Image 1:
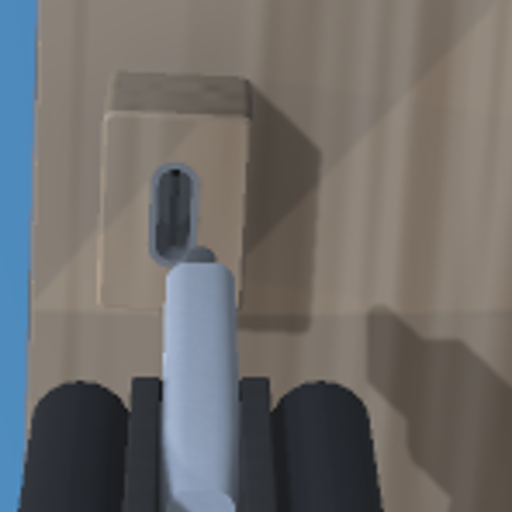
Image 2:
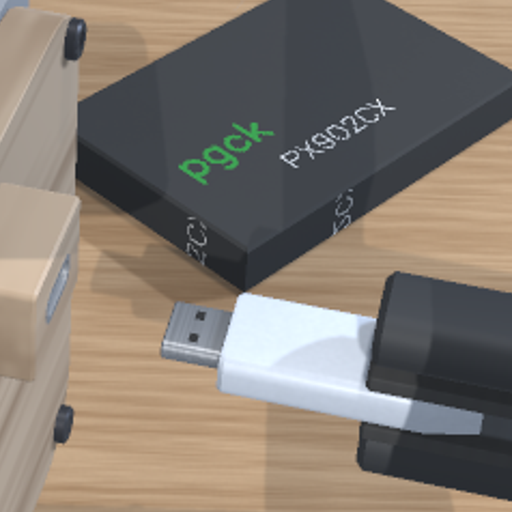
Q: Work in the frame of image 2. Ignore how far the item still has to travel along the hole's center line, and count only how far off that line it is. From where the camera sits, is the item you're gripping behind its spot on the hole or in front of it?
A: Behind
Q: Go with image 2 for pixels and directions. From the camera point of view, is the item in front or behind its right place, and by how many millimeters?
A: Behind, 1.5 mm
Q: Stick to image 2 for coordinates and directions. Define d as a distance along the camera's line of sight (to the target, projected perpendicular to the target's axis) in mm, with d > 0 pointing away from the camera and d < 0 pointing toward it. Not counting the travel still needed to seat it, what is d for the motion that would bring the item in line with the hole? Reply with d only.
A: -1.5
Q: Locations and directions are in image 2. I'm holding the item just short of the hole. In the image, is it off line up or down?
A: down
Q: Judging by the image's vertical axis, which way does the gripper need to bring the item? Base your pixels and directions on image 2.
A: Up
